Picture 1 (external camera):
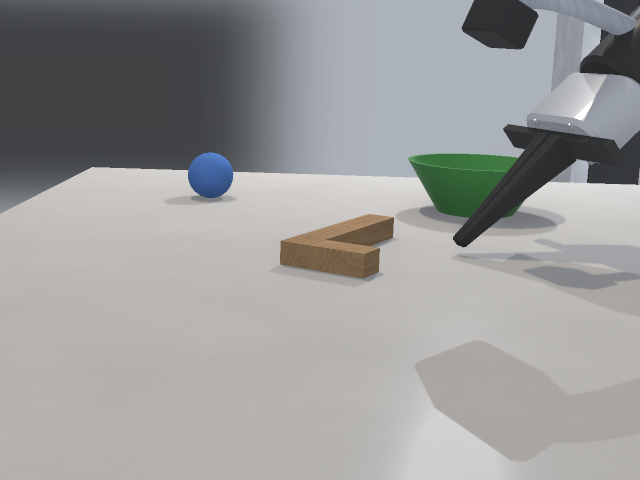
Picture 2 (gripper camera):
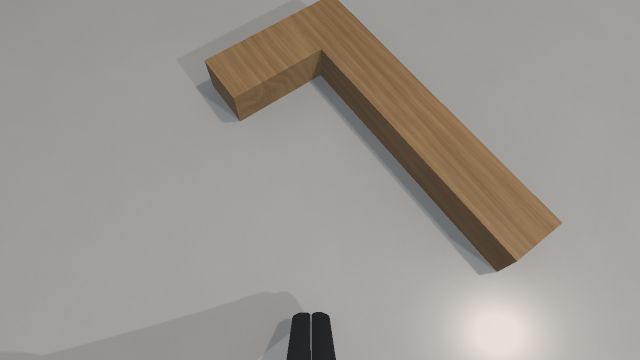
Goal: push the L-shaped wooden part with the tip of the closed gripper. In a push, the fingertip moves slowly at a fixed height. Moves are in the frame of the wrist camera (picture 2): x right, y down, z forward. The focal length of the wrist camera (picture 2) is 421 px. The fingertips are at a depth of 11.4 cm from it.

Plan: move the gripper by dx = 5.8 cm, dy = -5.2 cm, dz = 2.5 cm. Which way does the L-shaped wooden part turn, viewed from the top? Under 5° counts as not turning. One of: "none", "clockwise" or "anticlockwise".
anticlockwise
